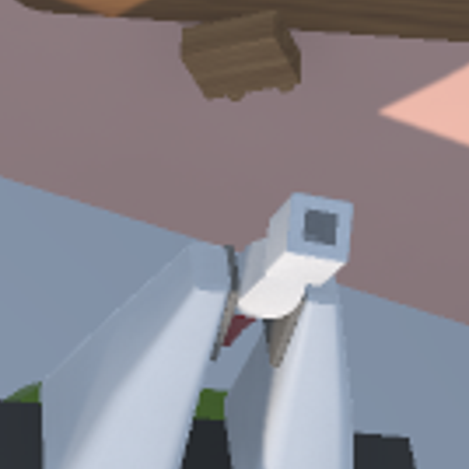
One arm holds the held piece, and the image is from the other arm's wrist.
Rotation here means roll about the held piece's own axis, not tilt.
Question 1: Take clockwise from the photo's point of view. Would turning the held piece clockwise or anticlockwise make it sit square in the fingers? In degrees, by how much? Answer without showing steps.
anticlockwise, 4°
